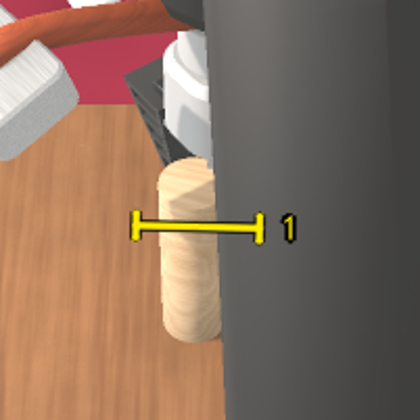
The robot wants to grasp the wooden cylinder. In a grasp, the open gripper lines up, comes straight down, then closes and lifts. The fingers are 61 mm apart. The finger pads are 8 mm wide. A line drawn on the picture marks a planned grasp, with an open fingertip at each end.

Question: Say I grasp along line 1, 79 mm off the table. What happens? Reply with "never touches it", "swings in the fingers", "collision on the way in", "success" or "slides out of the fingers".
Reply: success
